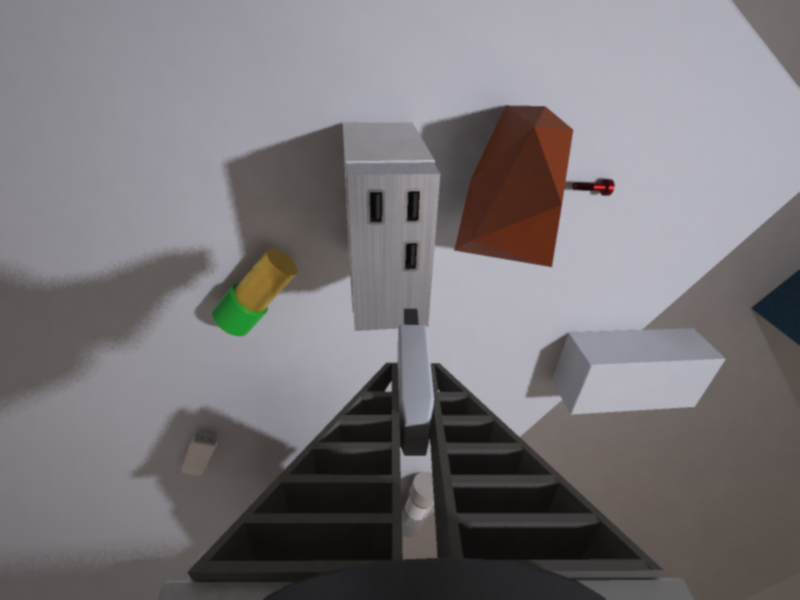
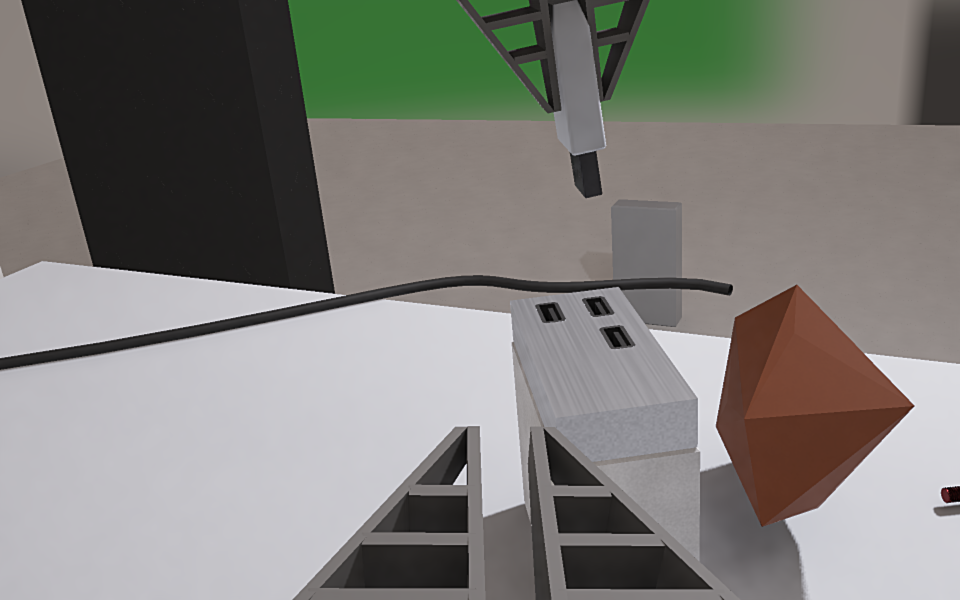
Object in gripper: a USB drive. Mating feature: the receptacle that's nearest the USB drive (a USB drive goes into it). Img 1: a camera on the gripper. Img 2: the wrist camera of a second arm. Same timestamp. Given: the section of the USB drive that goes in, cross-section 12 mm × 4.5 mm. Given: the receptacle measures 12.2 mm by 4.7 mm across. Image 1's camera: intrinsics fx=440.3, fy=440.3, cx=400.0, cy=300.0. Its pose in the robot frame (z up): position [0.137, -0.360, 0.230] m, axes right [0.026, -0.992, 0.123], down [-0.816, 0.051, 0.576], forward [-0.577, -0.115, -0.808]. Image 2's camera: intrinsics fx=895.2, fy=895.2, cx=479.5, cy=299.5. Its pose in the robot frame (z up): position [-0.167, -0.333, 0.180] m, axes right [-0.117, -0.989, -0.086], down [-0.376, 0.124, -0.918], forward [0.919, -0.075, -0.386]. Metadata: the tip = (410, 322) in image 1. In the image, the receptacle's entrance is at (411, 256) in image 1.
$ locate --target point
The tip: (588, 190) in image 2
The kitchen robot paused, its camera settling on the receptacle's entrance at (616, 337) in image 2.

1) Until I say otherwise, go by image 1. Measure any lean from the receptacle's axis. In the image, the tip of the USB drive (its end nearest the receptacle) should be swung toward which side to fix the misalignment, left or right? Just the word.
left
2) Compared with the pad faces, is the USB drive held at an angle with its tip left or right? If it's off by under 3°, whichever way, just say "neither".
neither
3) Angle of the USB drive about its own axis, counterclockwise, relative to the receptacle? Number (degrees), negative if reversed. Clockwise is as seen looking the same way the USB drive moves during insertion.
0
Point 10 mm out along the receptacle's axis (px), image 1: (414, 269)
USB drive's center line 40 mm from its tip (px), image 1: (415, 419)
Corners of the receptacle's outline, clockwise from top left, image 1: (405, 243), (417, 242), (416, 268), (404, 269)
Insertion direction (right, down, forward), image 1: [-0.12, -0.58, 0.81]
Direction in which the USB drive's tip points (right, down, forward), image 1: [-0.01, -0.58, 0.81]
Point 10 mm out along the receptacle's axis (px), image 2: (615, 303)
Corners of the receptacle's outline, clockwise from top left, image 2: (602, 329), (619, 326), (631, 345), (614, 347)
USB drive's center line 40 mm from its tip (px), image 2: (563, 28)
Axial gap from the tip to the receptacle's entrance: 42.1 mm
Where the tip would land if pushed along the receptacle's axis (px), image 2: (594, 341)
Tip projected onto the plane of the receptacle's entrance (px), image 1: (395, 259)
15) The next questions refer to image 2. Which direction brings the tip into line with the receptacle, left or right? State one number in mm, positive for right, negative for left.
+6.0
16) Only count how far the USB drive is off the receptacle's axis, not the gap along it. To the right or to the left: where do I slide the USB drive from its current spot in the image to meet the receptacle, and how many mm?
To the right, 6.0 mm
